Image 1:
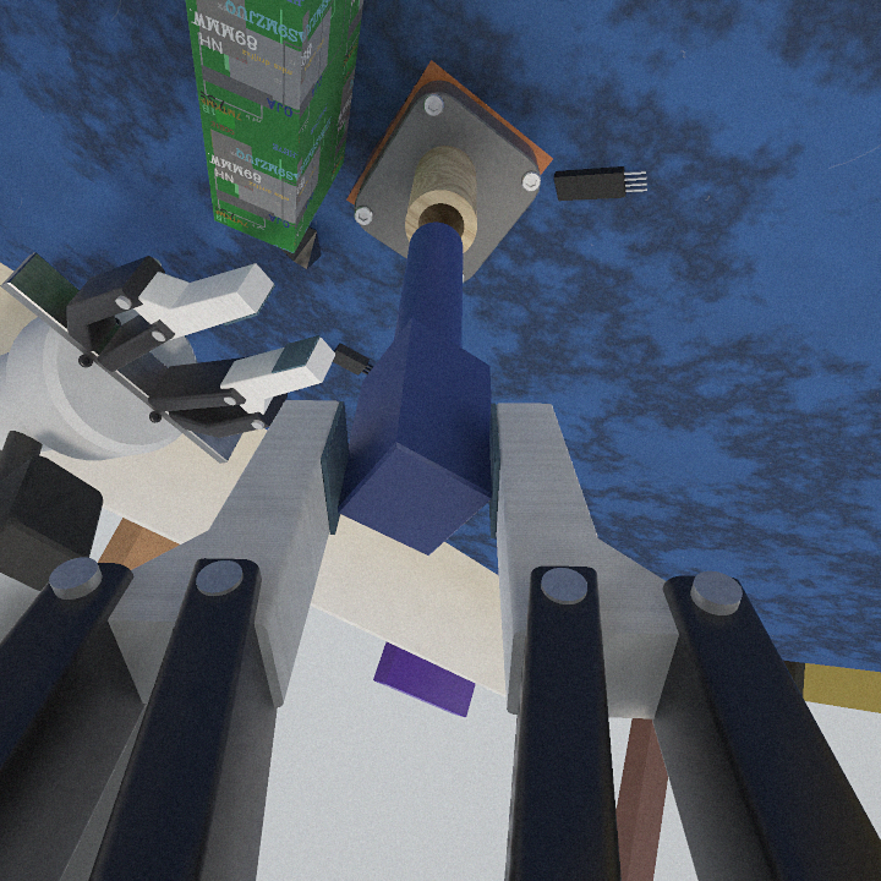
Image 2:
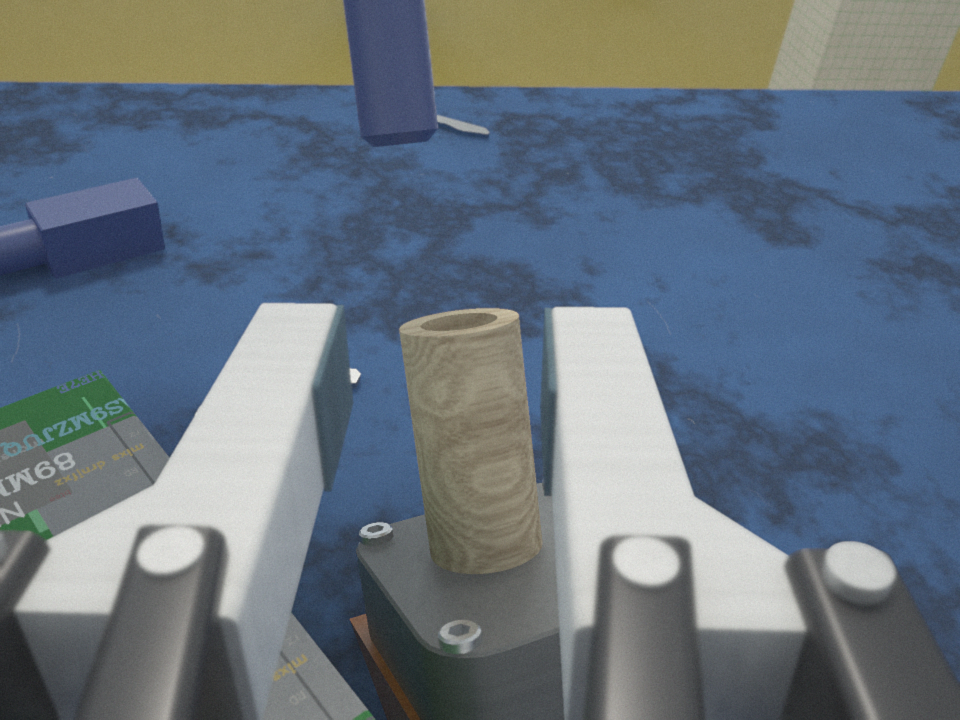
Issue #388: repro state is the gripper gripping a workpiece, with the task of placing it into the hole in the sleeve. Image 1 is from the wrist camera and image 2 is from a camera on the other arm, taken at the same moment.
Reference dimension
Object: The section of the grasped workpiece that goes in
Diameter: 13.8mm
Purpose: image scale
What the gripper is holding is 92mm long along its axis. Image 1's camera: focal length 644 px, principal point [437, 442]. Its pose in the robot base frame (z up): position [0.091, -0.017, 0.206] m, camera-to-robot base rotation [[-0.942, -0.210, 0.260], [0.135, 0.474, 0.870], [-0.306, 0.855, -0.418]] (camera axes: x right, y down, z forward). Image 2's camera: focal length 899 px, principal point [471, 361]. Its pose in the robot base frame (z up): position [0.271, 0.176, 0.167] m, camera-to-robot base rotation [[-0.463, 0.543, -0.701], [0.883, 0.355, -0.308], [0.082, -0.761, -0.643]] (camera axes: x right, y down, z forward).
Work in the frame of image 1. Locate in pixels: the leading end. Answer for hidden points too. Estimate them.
[436, 245]

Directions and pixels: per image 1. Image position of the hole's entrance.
[441, 226]

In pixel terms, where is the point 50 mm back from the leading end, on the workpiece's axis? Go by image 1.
[427, 352]

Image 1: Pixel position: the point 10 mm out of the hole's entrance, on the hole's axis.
[439, 239]

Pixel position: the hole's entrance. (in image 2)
[458, 321]

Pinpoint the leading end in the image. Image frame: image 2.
[400, 144]

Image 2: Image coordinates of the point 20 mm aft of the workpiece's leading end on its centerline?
[386, 24]

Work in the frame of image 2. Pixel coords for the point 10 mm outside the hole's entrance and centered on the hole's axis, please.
[452, 267]

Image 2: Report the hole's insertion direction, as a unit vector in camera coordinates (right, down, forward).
[0.12, 0.96, 0.25]

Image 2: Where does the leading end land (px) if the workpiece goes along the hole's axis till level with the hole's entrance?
[424, 321]

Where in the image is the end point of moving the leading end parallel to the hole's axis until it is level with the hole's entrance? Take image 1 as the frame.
[440, 200]

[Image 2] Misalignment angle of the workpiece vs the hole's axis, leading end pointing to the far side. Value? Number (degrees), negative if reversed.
0

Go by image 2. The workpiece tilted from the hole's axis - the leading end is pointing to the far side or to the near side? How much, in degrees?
0°

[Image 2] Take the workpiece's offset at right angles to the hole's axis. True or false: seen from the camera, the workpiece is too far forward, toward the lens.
False

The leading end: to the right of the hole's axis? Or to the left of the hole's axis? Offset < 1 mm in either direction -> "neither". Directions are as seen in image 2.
left

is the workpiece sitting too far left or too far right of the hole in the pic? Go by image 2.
too far left

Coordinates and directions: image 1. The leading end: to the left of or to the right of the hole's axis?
left

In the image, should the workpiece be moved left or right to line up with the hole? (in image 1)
Right
